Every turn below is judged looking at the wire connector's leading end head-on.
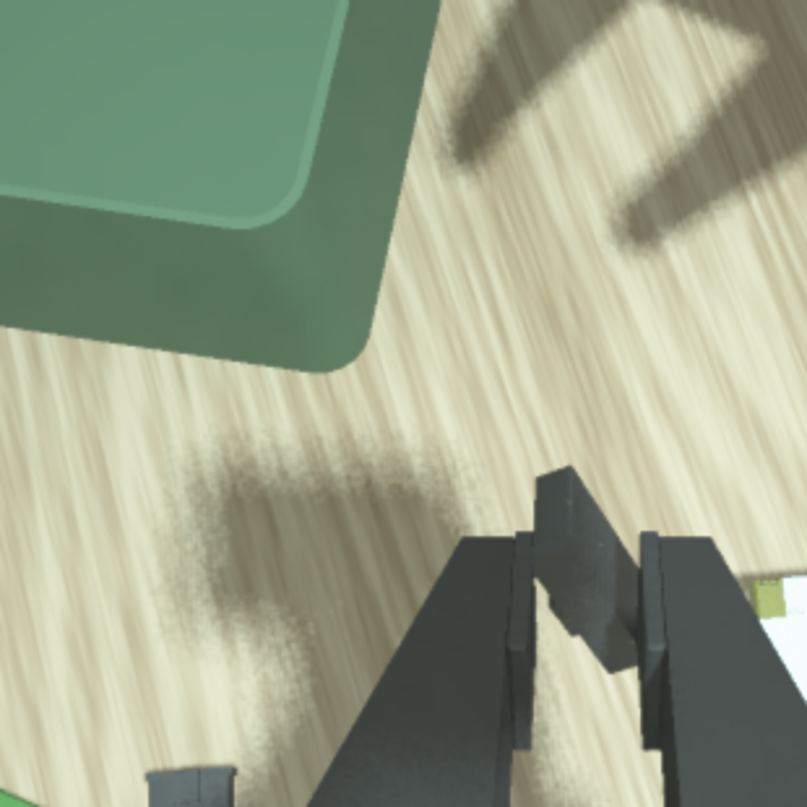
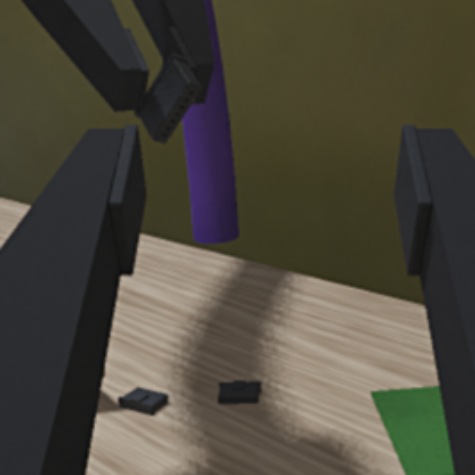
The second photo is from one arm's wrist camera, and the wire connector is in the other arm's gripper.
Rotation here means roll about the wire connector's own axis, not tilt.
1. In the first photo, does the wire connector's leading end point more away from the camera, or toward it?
away
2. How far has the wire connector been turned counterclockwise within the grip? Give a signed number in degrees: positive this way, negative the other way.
-26
